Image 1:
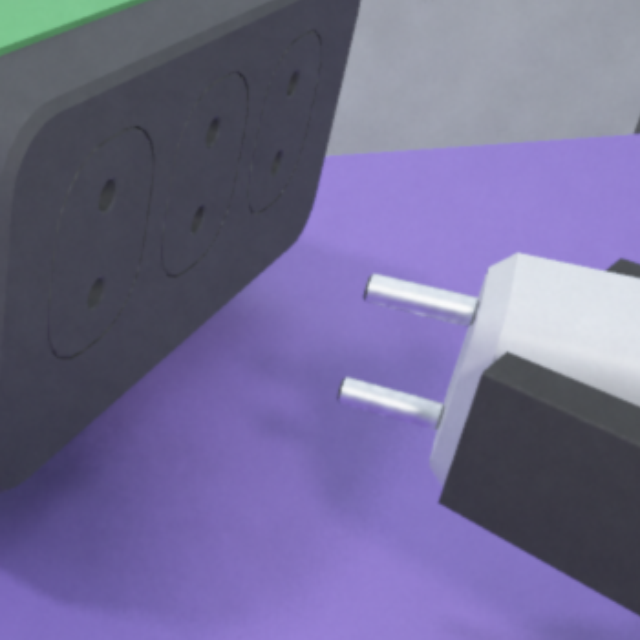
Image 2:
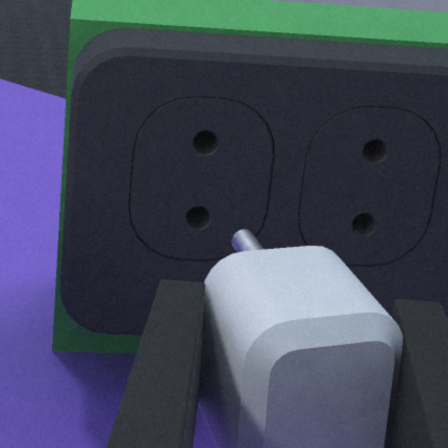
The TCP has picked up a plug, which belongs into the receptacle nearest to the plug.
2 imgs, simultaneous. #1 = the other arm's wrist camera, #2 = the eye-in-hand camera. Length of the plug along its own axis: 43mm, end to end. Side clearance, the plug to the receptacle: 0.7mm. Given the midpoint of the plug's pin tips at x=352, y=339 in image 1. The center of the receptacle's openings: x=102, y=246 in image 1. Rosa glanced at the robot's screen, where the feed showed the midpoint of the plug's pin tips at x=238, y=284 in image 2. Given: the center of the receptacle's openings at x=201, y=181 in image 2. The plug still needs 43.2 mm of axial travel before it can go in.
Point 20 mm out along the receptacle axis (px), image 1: x=208, y=282
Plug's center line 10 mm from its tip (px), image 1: x=421, y=357
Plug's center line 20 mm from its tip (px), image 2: x=274, y=342
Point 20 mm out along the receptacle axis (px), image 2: x=212, y=218
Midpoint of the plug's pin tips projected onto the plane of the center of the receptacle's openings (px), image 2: x=211, y=192
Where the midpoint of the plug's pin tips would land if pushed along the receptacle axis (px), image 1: x=108, y=255
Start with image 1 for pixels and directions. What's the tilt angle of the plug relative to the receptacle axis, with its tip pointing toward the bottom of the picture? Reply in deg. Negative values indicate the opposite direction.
5
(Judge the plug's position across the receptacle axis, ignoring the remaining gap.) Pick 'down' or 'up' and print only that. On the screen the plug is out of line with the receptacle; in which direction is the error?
down
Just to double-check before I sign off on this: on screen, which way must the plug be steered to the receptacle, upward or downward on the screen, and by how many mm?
Upward, 1.2 mm
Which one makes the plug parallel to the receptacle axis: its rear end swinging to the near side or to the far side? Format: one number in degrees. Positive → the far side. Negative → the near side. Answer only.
-8
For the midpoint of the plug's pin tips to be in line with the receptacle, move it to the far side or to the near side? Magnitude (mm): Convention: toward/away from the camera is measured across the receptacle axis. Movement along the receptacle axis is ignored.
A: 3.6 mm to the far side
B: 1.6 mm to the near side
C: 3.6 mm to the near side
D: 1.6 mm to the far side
C
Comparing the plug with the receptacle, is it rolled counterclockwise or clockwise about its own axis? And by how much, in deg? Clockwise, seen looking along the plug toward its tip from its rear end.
2 degrees counterclockwise
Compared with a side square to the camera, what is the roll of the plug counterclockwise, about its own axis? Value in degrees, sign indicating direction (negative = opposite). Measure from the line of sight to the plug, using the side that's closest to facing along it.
31
